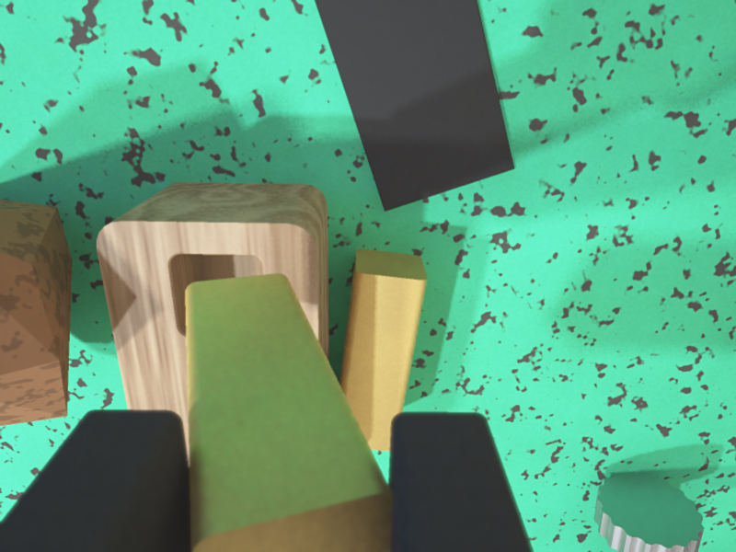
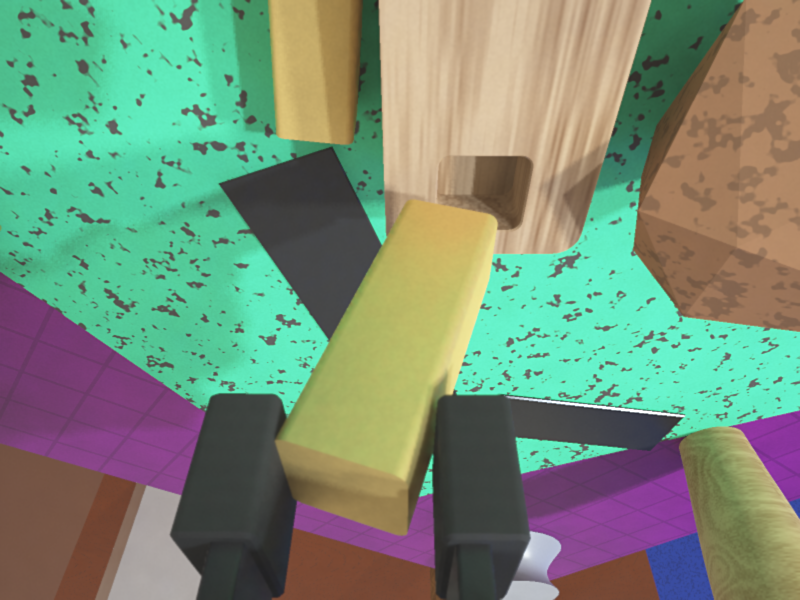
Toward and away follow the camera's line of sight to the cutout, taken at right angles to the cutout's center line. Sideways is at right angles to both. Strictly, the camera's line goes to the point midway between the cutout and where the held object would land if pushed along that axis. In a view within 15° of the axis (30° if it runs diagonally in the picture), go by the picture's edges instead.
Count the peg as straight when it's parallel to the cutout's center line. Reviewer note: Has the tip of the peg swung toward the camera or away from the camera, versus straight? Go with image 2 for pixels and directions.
The tip has swung 4° away from the camera.

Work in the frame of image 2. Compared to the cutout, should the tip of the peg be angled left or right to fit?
Left.

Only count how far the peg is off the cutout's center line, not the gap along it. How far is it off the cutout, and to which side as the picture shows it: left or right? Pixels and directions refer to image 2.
7.7 mm to the left

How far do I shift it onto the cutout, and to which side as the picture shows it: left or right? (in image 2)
7.7 mm to the right
